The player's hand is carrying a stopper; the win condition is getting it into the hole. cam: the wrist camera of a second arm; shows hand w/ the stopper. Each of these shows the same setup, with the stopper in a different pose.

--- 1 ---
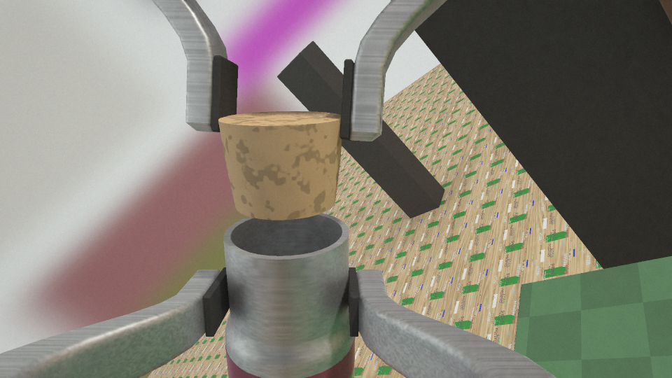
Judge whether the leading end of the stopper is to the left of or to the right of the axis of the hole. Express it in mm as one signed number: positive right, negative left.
0.0

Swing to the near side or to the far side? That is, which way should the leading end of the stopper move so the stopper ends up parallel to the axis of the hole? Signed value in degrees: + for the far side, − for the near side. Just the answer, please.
0
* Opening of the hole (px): (287, 231)
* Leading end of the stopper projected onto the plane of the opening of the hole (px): (287, 231)

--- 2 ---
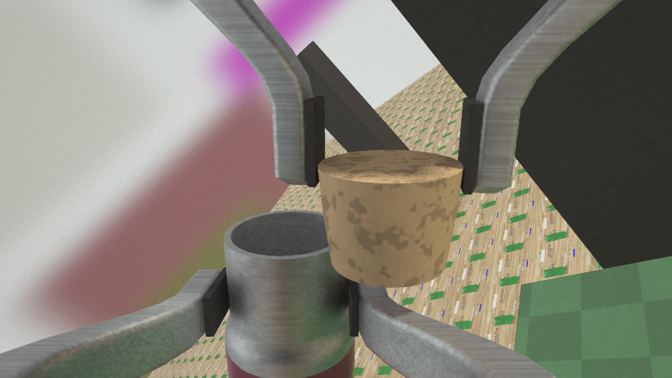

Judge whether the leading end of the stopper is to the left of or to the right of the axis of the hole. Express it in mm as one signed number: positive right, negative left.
26.1

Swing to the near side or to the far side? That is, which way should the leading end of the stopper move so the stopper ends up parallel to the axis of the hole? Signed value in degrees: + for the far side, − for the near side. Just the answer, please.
0
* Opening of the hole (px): (287, 231)
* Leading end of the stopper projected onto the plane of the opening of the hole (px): (387, 259)
